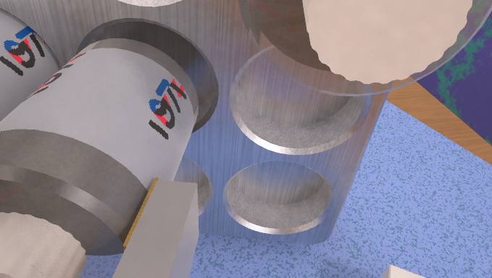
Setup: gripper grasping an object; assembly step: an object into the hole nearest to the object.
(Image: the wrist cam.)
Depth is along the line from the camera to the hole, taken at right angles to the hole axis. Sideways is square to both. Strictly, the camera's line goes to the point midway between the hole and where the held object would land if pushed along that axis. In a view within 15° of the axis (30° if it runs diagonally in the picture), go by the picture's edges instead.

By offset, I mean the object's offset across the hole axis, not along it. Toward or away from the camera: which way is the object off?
Away from the camera
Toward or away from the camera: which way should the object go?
Toward the camera
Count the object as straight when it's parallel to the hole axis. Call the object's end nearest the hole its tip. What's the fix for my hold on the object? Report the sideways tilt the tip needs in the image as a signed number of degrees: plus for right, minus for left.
-2°
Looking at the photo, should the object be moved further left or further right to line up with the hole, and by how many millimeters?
Further right, 1.8 mm
